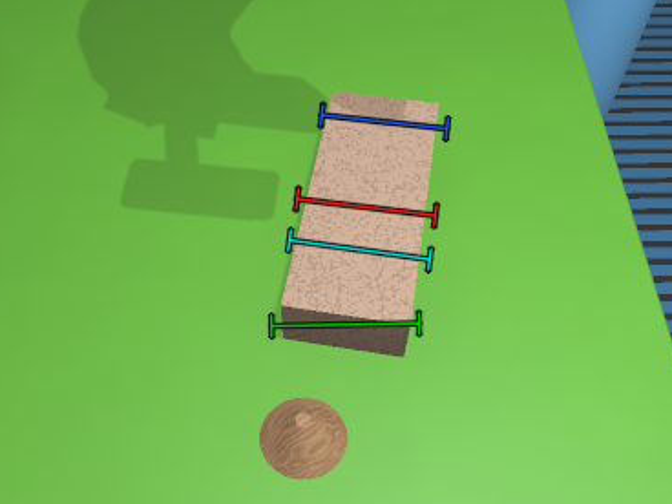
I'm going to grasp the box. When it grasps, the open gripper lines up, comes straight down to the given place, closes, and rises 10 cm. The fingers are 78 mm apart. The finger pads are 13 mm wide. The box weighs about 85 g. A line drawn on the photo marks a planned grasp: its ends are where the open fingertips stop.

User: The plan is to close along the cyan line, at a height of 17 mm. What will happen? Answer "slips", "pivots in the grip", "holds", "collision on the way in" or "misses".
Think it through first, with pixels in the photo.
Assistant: Open fingertips: (289, 240) and (429, 259)
Way in: clear.
The fingers overlap it by 15 mm from their tips.
Width at the pads: 64 mm
Once gripped, the pads press on it head-on.
Weight: about 85 g
Center of mass: (365, 214), 27 mm horizontally from the middle of where it's gripped
The pads can hold that.
Answer: holds
